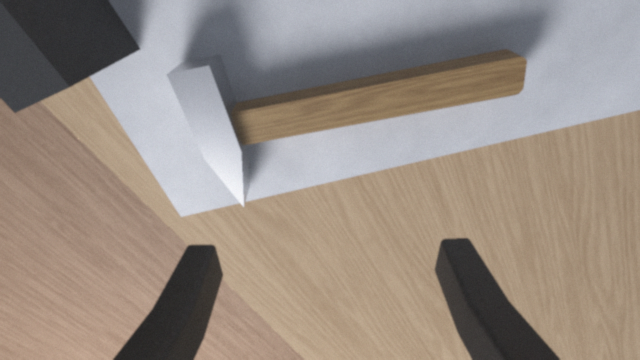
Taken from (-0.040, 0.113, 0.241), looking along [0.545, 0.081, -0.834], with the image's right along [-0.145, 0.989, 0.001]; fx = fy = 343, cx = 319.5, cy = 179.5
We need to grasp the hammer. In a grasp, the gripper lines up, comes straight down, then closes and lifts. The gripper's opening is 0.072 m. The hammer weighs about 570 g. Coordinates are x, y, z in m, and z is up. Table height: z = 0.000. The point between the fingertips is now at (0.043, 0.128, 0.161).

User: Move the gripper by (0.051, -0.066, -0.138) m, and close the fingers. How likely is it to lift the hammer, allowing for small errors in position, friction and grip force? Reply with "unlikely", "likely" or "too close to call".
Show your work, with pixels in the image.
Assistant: Open fingertips: (175, 159) and (273, 157)
Their height above the table: 0.023 m
Way in: clear.
The fingers overlap it by 0.005 m from their tips.
Width at the pads: 0.027 m
Once gripped, the pads press on it about 10° from head-on.
Weight: about 570 g
Center of mass: (234, 121), 0.026 m horizontally from the middle of where it's gripped
The pads can hold that.
Answer: likely
